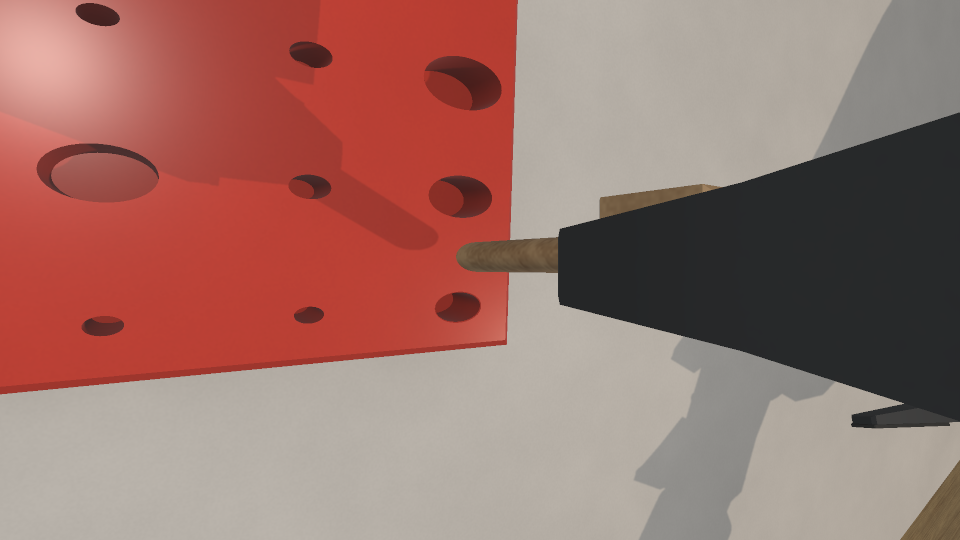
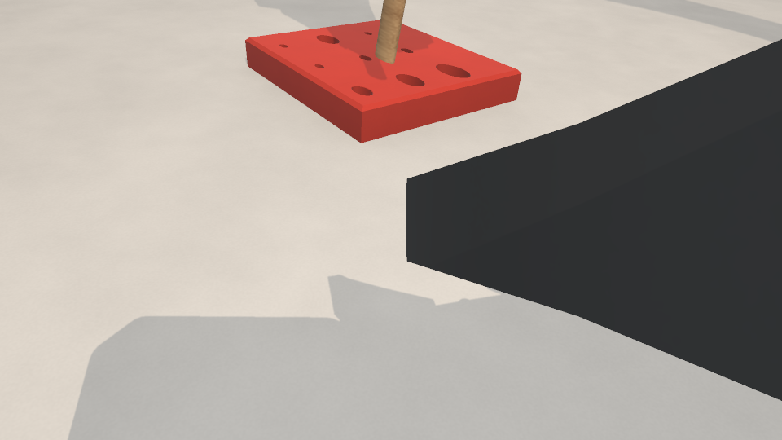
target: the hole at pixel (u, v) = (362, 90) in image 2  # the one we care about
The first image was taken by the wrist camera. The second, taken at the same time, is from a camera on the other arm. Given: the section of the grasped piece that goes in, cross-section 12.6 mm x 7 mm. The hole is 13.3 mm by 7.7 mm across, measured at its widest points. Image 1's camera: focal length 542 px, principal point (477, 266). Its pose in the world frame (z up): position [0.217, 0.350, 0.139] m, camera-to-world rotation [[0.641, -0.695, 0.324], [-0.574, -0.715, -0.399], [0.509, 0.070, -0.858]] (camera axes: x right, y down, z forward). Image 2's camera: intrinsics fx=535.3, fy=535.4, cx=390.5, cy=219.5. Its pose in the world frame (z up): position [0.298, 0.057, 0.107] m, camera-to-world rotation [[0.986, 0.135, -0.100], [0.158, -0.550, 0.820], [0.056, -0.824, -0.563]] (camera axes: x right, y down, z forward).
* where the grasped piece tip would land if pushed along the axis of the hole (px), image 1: (453, 254)
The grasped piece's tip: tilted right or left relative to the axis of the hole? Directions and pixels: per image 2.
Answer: left
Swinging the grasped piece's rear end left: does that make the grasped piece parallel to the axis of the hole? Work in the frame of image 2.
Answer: yes
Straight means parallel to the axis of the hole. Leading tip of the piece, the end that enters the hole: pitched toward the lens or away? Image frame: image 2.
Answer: Away
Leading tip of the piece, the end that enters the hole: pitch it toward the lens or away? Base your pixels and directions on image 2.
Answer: Toward the lens
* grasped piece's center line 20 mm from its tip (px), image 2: (392, 14)
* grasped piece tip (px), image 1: (478, 257)
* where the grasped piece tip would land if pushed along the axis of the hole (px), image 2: (383, 84)
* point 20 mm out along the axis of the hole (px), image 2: (363, 46)
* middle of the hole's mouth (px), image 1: (458, 307)
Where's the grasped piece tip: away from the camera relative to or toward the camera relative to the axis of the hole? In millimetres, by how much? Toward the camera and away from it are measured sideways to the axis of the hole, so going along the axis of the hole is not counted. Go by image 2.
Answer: away, 9.7 mm
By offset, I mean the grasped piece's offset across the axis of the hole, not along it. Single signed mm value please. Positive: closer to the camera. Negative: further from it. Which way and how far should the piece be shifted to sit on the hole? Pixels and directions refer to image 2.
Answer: 9.7
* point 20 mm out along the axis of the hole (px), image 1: (500, 319)
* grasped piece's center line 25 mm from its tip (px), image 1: (553, 255)
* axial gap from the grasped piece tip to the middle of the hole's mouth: 12.5 mm
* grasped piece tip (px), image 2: (384, 58)
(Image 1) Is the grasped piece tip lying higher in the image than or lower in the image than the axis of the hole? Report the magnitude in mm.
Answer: higher, 13.1 mm
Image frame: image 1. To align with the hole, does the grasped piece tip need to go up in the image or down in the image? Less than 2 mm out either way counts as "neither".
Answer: down
